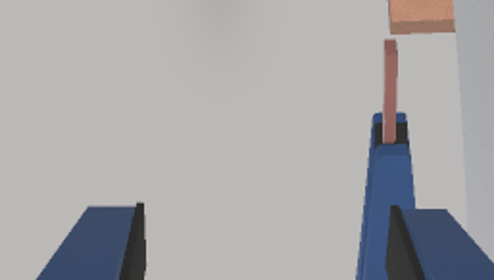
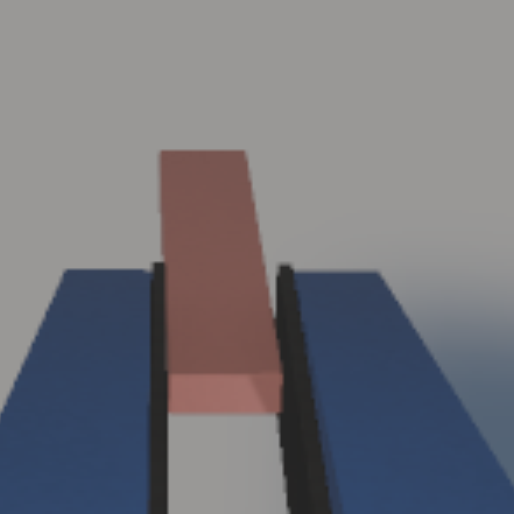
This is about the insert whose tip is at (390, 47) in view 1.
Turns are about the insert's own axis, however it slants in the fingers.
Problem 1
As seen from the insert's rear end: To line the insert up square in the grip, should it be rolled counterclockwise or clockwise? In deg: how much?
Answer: 0°
